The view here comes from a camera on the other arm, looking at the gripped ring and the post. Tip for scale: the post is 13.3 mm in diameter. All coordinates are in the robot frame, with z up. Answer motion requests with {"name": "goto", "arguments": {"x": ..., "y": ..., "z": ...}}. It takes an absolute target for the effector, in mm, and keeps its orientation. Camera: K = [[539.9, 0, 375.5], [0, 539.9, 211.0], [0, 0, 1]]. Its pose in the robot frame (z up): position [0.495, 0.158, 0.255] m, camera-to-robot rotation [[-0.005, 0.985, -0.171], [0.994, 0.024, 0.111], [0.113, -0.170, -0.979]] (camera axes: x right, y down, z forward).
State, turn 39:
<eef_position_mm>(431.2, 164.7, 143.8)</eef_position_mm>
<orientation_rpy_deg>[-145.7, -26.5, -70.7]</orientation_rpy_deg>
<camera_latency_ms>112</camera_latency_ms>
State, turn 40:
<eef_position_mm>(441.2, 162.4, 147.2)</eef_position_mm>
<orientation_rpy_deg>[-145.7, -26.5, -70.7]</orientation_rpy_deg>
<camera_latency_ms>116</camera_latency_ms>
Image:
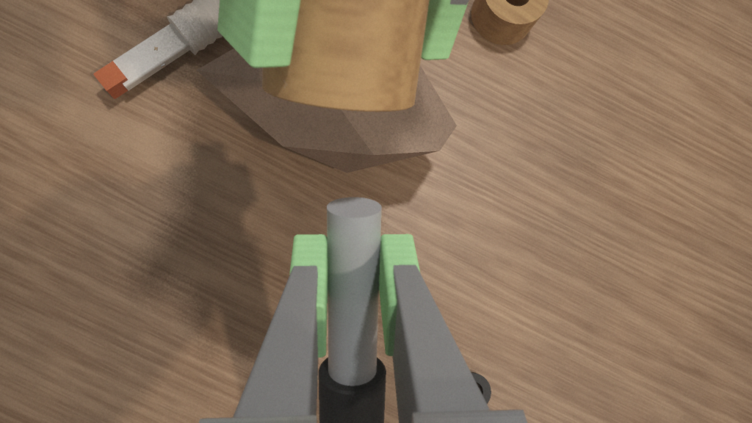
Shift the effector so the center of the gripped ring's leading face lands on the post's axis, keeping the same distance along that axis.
{"name": "goto", "arguments": {"x": 439.8, "y": 166.1, "z": 145.3}}
